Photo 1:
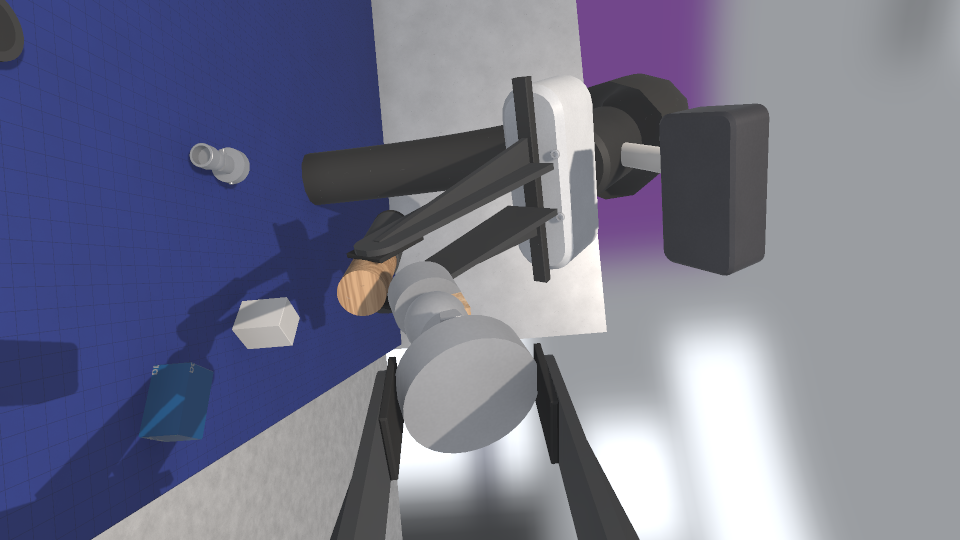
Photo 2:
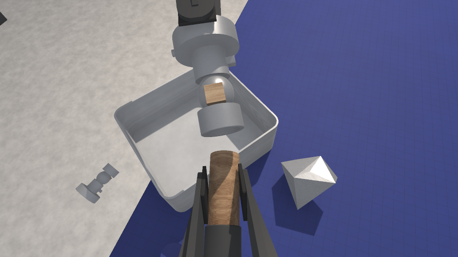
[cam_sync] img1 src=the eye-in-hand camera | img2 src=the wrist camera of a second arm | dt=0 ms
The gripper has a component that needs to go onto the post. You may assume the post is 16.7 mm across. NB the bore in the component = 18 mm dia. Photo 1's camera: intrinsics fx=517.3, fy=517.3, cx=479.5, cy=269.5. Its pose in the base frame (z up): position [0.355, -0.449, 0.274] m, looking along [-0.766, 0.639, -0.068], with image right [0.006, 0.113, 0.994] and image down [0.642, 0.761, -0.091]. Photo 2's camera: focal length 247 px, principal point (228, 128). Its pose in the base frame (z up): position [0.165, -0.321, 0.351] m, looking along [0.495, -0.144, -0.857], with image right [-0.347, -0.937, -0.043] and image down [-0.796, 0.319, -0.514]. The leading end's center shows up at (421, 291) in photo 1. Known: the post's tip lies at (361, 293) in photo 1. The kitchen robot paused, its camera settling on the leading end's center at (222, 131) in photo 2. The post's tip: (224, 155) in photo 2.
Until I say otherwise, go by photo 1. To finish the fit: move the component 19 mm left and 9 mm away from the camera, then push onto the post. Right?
Not yet. Swing the component's tail end 18° left and 4° towards the camera, pivoting on its leading end. Then make that move, and guide it straight on.

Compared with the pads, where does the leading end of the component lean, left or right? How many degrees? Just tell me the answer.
left, 15°
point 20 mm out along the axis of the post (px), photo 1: (351, 316)
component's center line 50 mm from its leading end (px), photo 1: (467, 385)
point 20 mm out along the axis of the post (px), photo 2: (225, 124)
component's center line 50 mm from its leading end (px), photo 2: (206, 44)
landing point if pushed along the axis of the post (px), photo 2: (222, 141)
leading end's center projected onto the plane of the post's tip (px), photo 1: (421, 285)

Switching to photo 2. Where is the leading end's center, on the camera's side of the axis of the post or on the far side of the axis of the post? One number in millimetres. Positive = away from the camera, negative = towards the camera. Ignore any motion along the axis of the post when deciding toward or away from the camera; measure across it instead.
-21

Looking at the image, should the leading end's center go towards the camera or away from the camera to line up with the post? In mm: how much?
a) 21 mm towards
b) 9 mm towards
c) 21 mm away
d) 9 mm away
c
